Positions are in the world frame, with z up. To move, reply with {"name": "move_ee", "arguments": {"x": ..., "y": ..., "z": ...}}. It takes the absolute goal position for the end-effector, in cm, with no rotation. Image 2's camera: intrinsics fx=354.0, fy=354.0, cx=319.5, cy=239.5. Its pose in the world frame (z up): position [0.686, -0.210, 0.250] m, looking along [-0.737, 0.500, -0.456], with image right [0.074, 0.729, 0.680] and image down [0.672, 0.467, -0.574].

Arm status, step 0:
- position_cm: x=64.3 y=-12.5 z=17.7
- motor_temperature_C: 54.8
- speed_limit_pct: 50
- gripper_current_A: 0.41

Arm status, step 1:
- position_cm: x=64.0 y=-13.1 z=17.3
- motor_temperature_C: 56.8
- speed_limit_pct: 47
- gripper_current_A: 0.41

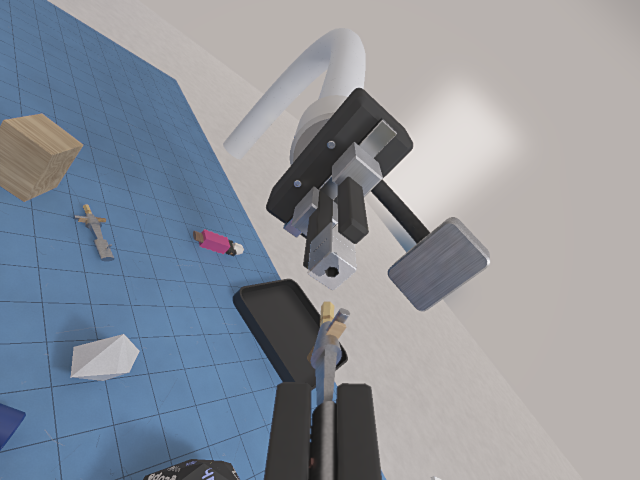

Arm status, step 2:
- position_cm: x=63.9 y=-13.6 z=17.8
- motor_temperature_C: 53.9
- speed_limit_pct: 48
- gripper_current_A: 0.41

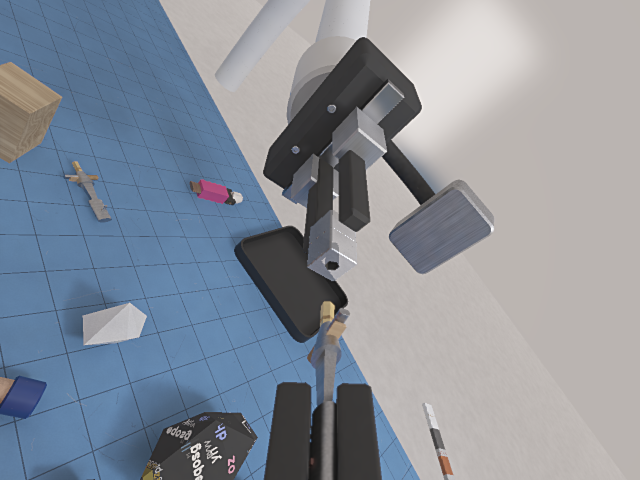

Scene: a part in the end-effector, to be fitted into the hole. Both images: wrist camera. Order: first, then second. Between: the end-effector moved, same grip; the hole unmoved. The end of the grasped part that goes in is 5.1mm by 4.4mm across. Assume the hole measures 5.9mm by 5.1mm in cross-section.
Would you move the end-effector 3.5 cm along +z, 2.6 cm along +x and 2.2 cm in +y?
{"name": "move_ee", "arguments": {"x": 66.5, "y": -11.4, "z": 21.3}}
